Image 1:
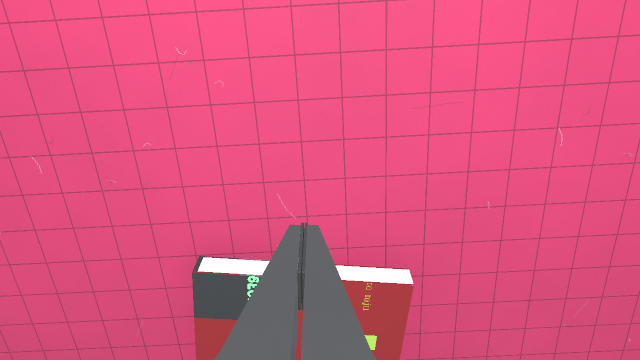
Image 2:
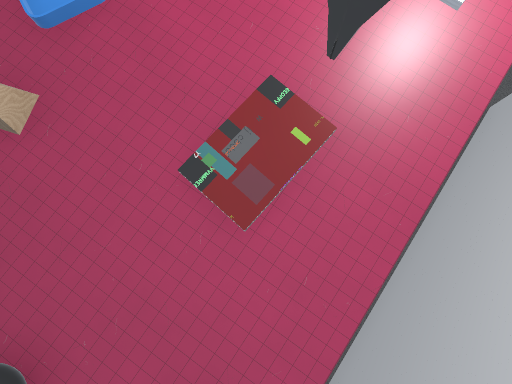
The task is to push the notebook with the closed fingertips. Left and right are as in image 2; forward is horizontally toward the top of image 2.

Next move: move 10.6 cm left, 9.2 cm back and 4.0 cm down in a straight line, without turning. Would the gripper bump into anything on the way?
Yes.
